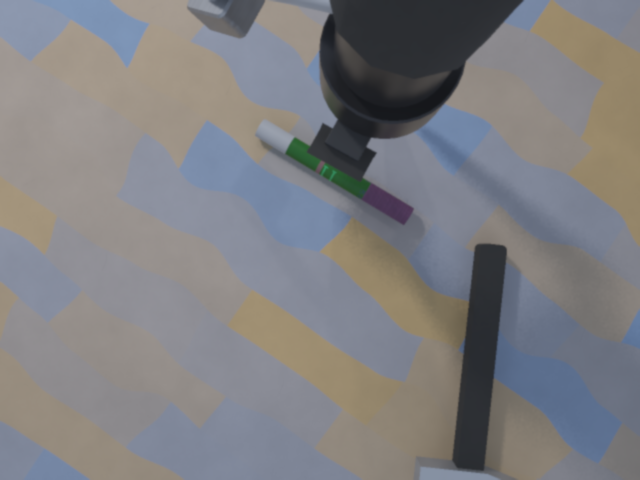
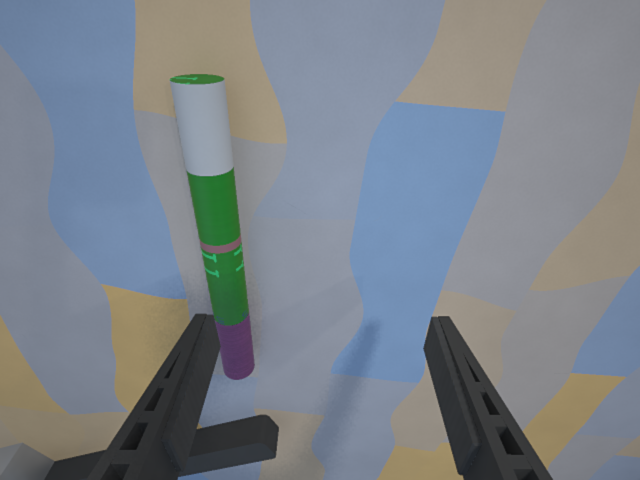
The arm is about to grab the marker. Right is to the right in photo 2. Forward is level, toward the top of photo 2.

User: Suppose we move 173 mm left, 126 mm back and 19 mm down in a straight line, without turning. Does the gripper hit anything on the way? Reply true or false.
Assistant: false
